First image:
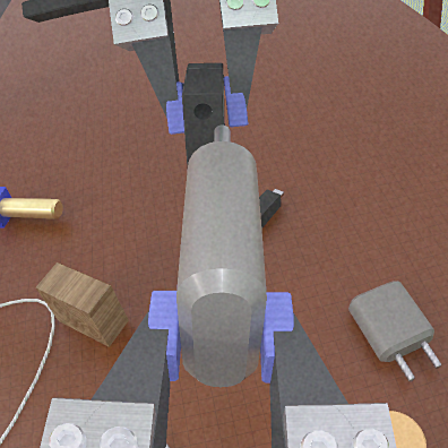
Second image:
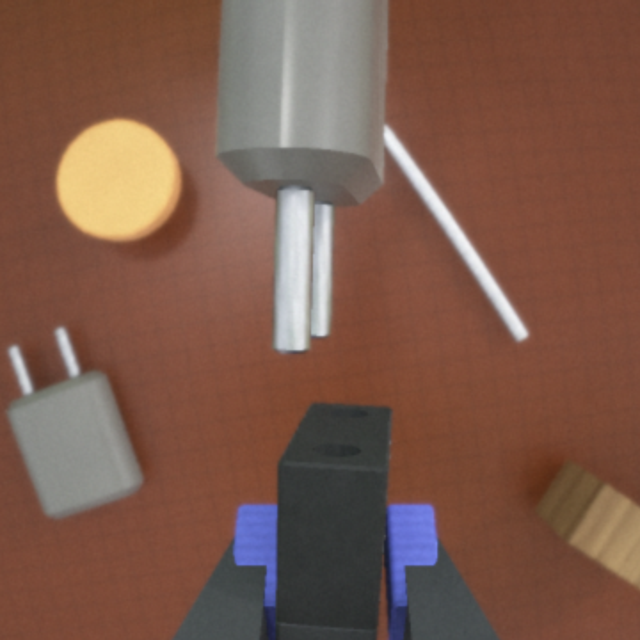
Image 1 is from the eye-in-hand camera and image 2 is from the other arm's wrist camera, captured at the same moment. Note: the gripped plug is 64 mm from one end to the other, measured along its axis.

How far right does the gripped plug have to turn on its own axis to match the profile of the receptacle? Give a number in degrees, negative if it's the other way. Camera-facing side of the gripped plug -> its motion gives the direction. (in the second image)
2
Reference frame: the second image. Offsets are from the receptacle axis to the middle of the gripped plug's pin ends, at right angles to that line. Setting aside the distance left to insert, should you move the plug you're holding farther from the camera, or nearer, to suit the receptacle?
Nearer
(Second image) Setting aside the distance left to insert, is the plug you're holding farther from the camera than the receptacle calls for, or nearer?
Farther
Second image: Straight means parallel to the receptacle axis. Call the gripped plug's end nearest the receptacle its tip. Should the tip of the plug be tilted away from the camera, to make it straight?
Yes
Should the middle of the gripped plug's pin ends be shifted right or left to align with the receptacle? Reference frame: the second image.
right
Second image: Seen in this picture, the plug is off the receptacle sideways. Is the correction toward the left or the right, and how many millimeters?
Toward the right, 5.3 mm
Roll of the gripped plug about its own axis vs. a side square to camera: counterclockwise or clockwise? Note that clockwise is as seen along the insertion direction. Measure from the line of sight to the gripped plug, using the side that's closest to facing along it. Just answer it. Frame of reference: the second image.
clockwise
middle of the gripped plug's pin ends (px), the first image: (221, 158)
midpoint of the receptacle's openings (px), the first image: (204, 138)
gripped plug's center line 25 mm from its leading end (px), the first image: (221, 215)
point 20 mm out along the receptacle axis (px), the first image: (201, 175)
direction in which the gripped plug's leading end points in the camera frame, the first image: [0.02, -0.76, 0.65]
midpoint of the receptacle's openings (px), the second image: (343, 429)
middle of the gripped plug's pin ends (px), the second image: (303, 344)
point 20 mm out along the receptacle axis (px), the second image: (349, 269)
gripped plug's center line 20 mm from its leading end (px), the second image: (308, 183)
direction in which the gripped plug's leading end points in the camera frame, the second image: [-0.03, 0.96, 0.27]
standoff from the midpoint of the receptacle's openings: 10.5 mm
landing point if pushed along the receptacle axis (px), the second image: (301, 426)
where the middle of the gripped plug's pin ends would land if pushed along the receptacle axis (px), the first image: (222, 140)
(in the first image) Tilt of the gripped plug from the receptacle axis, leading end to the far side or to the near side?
near side
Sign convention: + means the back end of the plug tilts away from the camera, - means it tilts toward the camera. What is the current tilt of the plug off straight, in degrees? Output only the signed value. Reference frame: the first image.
+2
